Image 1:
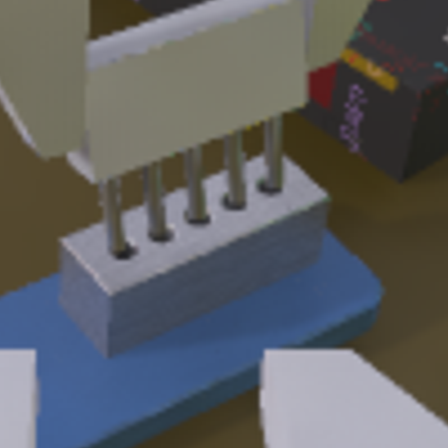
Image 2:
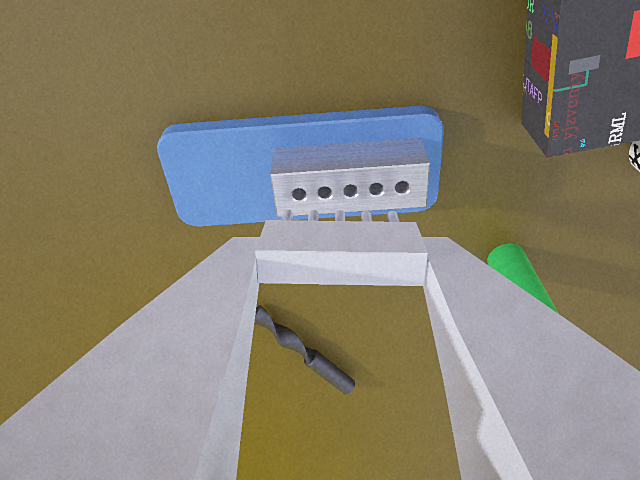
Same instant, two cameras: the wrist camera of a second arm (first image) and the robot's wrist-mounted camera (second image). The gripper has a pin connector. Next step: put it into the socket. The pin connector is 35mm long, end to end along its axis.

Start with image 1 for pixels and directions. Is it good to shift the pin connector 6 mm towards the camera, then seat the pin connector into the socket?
No. That move goes the wrong way. Tilt the pin connector's tail end 10 degrees right and 11 degrees towards the camera, pivoting on its leading end. Roll it 4 degrees counterclockwise, as seen from its tail end. Shift the pin connector 6 mm away from the camera. Then push it straight in.
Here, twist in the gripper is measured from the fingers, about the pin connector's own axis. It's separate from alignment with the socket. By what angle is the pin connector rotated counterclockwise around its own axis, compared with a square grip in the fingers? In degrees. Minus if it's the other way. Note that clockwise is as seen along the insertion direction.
0
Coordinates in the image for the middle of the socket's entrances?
(198, 216)
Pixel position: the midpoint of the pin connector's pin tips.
(198, 215)
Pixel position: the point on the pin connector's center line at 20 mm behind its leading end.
(187, 111)
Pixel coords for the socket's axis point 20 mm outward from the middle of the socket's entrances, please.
(207, 128)
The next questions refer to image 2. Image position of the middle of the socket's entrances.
(350, 191)
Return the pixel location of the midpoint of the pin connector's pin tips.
(340, 214)
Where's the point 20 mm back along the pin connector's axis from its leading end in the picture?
(340, 242)
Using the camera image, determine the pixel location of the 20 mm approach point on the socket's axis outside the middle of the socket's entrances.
(354, 231)
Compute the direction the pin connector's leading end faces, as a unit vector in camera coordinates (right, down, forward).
[0.03, -0.42, 0.91]
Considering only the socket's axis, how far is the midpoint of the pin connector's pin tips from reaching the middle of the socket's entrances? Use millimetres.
6 mm
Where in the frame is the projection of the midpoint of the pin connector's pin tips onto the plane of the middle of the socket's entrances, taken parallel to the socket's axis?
(339, 204)
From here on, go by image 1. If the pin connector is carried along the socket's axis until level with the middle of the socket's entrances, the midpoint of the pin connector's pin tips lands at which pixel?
(195, 238)
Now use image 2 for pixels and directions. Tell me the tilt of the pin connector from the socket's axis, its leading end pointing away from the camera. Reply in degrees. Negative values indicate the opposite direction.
+15
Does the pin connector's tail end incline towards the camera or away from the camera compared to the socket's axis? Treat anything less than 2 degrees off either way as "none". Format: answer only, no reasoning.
Towards
